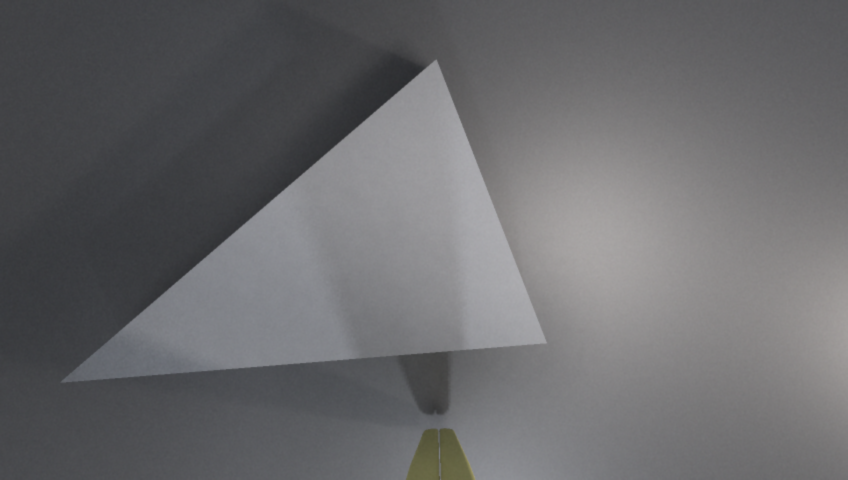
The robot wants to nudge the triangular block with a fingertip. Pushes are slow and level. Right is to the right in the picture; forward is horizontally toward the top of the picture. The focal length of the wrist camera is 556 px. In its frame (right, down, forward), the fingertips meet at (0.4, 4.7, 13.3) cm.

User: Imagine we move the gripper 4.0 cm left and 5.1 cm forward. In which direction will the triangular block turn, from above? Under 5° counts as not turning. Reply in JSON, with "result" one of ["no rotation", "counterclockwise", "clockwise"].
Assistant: {"result": "clockwise"}

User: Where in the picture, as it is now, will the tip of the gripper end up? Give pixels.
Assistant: (260, 226)

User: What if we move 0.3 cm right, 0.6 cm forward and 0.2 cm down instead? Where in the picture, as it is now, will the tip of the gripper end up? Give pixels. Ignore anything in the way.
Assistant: (450, 408)

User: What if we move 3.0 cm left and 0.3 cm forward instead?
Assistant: (313, 423)
